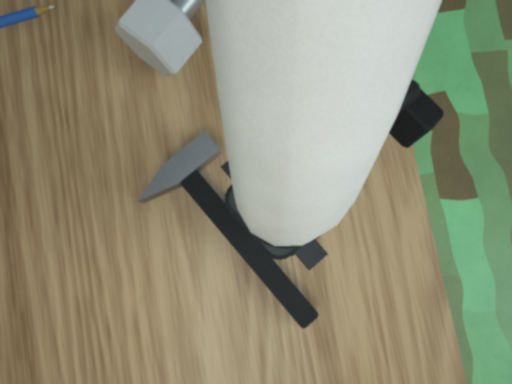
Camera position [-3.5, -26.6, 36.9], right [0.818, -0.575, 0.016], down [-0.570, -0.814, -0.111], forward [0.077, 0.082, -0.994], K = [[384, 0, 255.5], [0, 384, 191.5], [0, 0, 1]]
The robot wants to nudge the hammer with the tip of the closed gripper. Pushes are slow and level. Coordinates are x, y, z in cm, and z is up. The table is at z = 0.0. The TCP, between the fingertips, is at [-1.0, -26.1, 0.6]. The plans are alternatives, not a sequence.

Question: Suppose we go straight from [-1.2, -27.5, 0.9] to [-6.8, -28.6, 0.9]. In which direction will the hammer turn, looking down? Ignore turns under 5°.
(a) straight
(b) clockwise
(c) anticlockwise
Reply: b

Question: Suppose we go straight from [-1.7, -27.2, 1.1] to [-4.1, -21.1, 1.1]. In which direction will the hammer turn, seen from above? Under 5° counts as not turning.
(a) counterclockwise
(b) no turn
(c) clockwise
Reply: c

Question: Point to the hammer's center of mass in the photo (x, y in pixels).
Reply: [191, 175]

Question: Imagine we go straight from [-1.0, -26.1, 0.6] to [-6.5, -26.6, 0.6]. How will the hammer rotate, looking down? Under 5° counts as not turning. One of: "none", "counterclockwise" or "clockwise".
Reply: clockwise

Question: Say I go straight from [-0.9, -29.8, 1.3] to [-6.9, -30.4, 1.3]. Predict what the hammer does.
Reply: It slides, and turns clockwise by about 25° (seen from above).

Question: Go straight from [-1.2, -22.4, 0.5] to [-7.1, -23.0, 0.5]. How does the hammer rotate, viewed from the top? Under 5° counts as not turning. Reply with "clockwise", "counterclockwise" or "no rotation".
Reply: clockwise

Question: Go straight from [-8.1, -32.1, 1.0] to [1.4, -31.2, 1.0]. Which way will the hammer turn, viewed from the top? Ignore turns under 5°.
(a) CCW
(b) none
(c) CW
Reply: a

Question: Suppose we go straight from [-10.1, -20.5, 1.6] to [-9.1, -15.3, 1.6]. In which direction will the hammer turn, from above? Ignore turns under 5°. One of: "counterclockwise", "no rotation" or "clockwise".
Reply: clockwise
